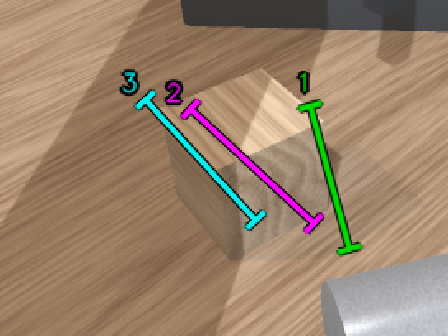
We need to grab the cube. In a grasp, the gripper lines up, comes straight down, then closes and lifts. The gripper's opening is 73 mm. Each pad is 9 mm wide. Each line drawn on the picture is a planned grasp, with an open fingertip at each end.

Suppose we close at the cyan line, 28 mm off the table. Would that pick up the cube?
Yes.
